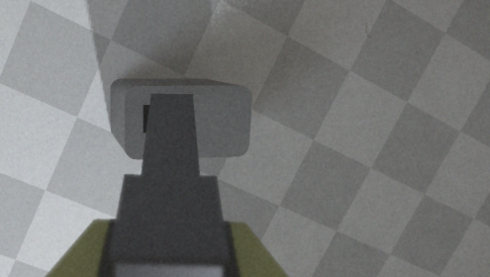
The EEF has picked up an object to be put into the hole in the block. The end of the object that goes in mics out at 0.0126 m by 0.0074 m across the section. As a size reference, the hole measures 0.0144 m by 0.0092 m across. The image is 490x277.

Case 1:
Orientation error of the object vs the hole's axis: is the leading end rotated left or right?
right

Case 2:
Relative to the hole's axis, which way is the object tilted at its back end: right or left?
left

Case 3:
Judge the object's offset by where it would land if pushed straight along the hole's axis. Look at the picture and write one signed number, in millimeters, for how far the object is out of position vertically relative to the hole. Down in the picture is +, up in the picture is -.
-5.5 mm

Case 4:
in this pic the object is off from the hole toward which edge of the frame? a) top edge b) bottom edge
a

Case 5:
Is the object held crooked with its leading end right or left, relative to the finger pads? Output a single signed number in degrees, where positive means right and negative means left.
0

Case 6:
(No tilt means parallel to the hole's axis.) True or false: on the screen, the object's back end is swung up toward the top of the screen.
False

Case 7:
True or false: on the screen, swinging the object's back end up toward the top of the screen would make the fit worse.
False

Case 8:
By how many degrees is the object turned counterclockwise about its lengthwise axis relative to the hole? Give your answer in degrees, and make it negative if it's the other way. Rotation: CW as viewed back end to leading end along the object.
2

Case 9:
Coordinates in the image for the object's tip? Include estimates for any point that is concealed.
[171, 104]

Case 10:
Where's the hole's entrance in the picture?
[164, 118]

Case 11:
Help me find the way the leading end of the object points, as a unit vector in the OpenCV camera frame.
[0.05, -0.49, 0.87]

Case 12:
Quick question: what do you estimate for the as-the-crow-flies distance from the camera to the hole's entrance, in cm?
16.9 cm

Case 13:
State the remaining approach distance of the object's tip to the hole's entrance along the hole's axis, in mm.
Hard to tell when looking along the axis: probably 0 to 15 mm. A look from the side would help.

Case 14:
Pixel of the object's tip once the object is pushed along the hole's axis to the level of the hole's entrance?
[165, 101]

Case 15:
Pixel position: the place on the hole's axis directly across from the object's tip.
[170, 122]
